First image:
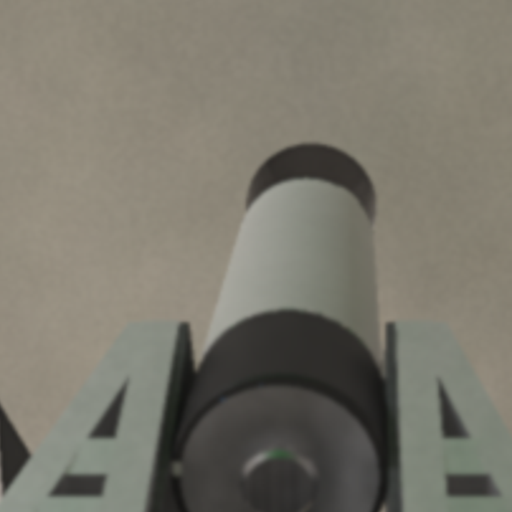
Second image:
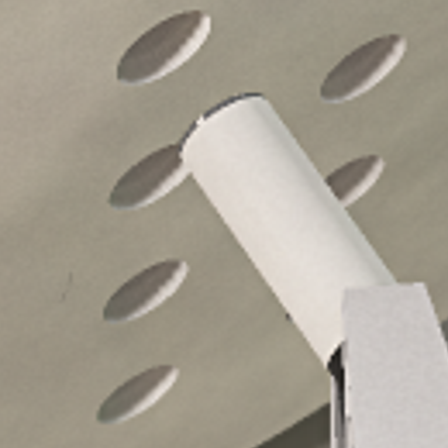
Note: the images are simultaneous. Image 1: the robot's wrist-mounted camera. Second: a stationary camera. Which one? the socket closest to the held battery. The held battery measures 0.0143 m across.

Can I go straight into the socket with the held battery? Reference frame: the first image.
Yes. It's lined up and straight, so slide it straight in.
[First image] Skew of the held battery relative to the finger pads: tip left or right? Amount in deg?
0.4° left
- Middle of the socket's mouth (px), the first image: (311, 206)
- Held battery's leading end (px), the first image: (306, 241)
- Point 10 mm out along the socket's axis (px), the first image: (308, 232)
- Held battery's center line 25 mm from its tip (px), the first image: (296, 331)
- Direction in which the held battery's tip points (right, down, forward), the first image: [-0.01, -0.24, 0.97]
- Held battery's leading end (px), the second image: (220, 124)
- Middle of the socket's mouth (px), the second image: (163, 48)
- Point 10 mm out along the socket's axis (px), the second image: (201, 101)
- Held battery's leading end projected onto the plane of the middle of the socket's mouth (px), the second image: (166, 47)
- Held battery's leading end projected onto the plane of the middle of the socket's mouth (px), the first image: (311, 203)
